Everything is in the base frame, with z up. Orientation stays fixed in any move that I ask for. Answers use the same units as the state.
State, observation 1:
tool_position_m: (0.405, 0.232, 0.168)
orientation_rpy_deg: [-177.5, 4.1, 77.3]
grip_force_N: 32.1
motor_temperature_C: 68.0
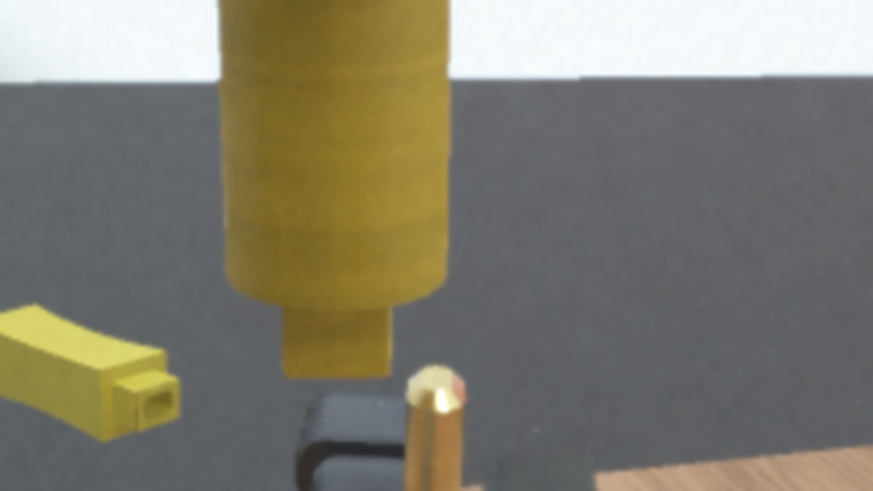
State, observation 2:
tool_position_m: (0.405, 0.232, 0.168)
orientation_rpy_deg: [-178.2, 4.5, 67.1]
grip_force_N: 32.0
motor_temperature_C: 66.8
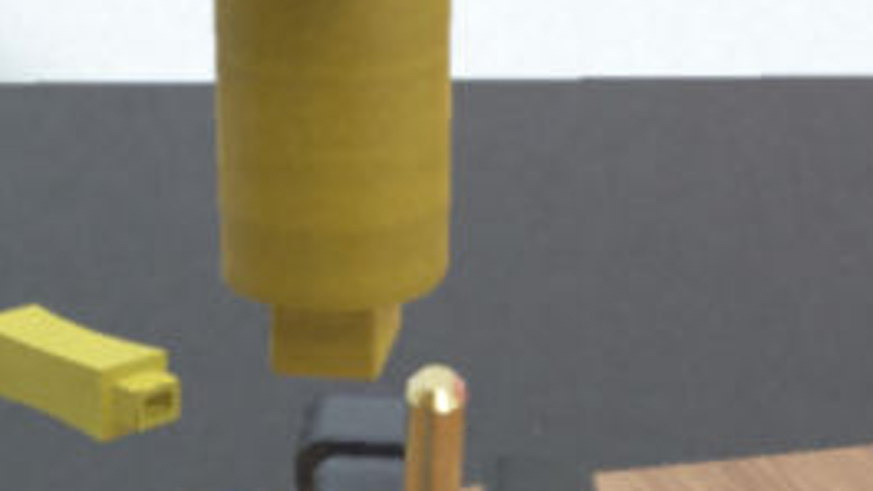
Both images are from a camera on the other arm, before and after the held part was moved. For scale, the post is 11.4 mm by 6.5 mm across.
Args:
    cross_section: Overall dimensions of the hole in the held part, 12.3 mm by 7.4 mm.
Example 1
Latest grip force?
32.0 N
